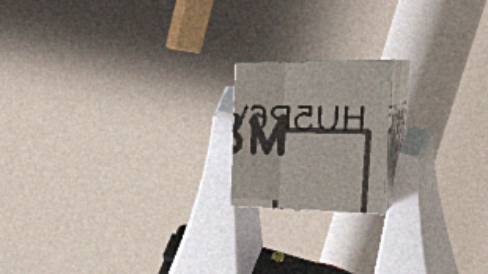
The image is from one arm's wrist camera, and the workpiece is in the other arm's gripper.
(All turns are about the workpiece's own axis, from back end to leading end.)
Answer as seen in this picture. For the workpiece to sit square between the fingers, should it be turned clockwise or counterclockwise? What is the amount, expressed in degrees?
clockwise, 12.7°

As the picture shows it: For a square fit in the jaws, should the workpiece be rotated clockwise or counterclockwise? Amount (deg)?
clockwise, 12.7°
